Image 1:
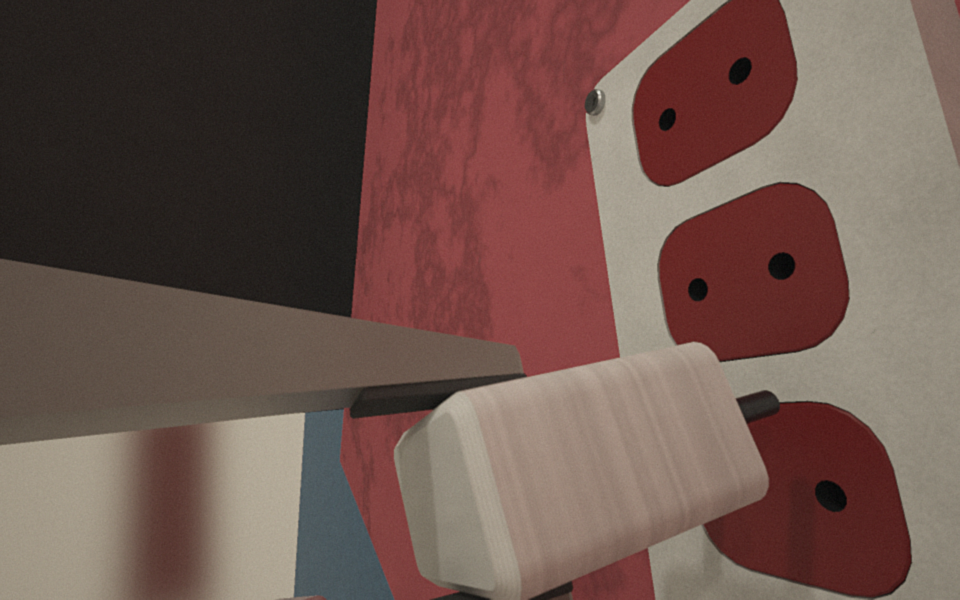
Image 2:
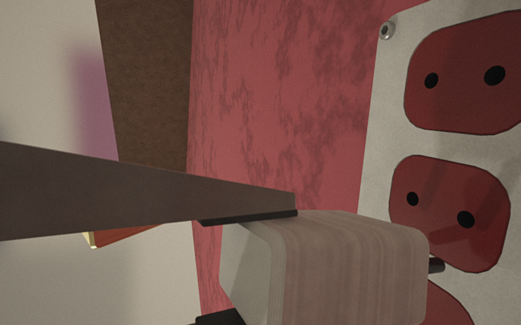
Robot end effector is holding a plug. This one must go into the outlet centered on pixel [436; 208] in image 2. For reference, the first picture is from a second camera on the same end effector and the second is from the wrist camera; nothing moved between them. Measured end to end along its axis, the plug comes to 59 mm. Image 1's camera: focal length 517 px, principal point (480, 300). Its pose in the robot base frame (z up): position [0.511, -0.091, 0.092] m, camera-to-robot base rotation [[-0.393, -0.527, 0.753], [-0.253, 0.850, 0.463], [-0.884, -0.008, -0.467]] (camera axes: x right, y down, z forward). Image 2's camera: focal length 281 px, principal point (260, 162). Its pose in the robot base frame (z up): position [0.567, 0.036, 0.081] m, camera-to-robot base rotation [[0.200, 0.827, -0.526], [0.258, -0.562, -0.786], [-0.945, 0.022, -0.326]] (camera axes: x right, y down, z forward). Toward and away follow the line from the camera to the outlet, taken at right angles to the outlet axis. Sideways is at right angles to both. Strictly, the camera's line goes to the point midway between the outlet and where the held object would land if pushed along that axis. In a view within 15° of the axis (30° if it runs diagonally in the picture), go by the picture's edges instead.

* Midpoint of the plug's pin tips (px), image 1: (727, 413)
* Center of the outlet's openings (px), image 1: (777, 490)
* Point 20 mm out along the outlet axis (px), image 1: (704, 509)
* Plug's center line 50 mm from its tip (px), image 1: (488, 487)
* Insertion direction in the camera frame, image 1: [0.88, 0.01, 0.47]
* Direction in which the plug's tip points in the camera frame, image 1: [0.89, -0.12, 0.43]
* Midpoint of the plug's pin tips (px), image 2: (410, 254)
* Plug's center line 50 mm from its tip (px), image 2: (271, 265)
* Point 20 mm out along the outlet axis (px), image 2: (387, 213)
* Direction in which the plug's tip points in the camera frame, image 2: [0.91, 0.08, 0.40]
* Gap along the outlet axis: 9.0 mm
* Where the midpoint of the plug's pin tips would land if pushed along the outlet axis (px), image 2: (431, 251)
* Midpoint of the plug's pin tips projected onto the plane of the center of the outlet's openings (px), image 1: (758, 409)
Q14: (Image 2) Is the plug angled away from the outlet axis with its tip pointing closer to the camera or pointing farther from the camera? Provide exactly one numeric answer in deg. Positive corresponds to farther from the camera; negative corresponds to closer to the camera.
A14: 6
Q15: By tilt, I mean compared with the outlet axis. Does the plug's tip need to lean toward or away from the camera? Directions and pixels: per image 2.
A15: It needs to lean toward the camera.
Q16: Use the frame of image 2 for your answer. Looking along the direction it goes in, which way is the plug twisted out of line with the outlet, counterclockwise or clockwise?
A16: It's twisted 11° counterclockwise out of line.
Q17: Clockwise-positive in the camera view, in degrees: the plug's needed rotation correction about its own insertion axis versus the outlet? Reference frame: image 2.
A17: 11°
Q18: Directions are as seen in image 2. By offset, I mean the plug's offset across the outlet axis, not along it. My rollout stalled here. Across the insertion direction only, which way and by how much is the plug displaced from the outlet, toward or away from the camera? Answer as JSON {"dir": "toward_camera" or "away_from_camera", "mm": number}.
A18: {"dir": "away_from_camera", "mm": 7.0}
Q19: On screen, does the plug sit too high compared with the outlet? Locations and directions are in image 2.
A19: No
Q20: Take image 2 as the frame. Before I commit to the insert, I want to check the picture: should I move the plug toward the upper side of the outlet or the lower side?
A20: Move it toward the upper side in the picture.
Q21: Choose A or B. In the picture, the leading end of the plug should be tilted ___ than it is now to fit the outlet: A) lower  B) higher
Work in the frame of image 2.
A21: B
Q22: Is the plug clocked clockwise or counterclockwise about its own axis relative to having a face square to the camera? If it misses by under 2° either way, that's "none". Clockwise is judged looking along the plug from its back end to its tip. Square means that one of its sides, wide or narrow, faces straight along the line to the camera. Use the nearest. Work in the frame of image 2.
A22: Clockwise
